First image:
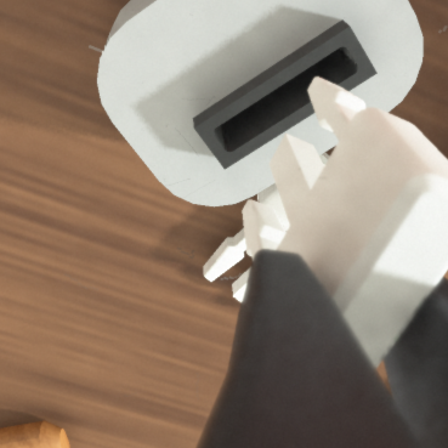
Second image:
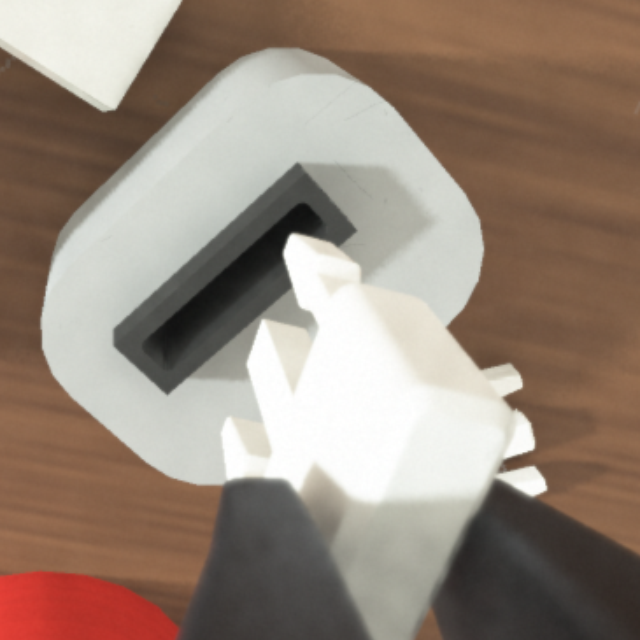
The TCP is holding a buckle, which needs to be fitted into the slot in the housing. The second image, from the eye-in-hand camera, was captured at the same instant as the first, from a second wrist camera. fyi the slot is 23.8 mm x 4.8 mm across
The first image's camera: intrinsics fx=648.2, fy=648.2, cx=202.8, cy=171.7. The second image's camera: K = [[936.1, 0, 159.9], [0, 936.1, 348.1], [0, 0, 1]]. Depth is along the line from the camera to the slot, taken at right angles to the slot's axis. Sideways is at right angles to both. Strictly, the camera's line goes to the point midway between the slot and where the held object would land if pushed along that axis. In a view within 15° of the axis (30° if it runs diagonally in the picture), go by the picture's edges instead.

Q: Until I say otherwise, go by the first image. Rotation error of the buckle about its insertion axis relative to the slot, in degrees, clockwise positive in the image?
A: -31

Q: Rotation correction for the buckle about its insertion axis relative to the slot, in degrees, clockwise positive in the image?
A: +31

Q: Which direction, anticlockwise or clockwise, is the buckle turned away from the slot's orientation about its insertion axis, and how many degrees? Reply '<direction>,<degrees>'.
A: anticlockwise,31

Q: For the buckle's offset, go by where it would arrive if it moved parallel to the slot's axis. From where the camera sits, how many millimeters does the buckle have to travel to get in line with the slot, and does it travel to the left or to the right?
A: 2.2 mm, to the right

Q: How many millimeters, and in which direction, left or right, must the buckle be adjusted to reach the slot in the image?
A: 2.2 mm, right

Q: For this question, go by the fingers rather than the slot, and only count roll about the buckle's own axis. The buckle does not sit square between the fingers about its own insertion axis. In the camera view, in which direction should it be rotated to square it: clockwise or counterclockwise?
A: Counterclockwise

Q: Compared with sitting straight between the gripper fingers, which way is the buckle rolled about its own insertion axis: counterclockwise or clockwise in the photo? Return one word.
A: clockwise

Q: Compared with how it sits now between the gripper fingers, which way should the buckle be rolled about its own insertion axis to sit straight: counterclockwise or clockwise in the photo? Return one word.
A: counterclockwise
